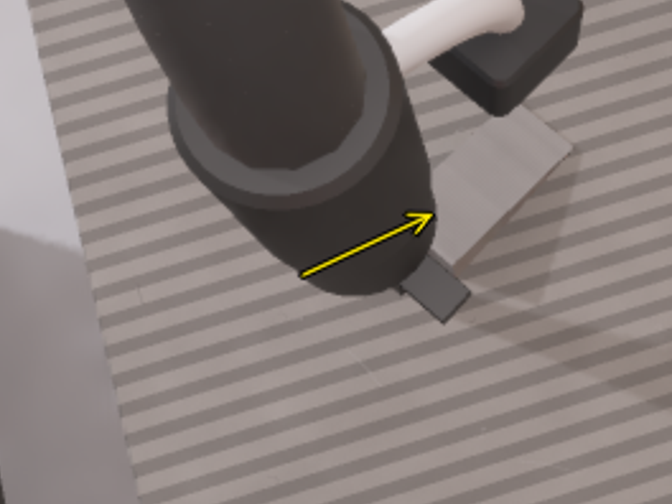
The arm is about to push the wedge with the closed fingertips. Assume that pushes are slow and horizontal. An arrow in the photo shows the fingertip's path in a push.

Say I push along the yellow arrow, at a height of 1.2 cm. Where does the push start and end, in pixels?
From (302, 275) to (430, 215)

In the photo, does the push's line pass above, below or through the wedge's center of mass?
Through it

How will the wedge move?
It slides along with almost no turn.
